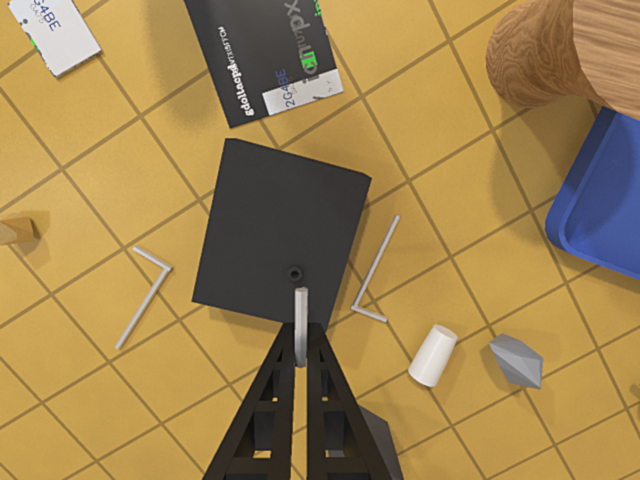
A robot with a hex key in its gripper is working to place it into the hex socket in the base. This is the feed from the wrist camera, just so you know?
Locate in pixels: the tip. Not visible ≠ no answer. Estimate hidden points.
(304, 290)
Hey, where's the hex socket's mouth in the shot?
(294, 274)
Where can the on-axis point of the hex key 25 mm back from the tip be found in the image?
(302, 316)
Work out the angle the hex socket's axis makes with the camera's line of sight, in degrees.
19
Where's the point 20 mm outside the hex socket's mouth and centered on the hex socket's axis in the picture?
(293, 292)
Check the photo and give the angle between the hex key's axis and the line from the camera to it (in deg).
19
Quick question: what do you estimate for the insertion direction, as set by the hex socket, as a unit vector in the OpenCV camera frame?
[-0.04, -0.25, 0.97]
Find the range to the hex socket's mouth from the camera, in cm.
17.4 cm
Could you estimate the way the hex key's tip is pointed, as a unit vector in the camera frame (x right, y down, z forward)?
[-0.02, -0.21, 0.98]
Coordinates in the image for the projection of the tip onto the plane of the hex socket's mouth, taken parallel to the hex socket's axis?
(304, 271)
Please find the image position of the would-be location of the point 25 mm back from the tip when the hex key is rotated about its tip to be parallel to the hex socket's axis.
(303, 319)
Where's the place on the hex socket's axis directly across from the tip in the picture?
(293, 293)
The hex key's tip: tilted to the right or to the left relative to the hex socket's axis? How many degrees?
1 deg right
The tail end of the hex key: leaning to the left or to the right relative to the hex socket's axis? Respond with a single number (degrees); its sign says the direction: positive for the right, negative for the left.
-1
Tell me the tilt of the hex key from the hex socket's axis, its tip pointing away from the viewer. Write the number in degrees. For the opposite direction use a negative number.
2
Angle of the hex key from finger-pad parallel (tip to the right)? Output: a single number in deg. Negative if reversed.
1
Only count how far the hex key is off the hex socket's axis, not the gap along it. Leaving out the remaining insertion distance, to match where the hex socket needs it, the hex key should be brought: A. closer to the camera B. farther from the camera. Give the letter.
B
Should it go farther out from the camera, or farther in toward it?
Farther out from the camera, 1.5 mm.
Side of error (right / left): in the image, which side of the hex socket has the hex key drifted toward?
Right
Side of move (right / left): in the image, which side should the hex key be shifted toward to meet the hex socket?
Left
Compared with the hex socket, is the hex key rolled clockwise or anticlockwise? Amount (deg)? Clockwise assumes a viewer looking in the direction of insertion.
Hard to tell from this view: probably between 7 deg clockwise and 27 deg anticlockwise. A closer look or another angle would help.
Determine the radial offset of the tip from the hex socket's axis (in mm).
4.2
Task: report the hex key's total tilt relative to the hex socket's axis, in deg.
2
